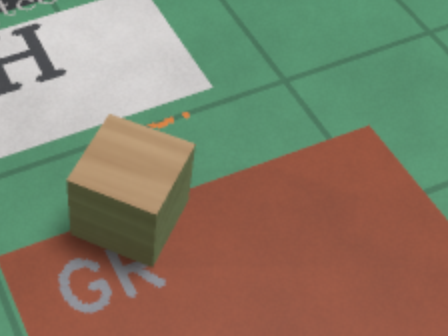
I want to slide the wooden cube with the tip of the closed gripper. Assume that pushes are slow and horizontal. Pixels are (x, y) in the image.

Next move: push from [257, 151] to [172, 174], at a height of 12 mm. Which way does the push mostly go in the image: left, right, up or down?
left

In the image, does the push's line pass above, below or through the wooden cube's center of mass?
Through it

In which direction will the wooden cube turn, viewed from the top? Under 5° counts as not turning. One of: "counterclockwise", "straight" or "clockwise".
straight
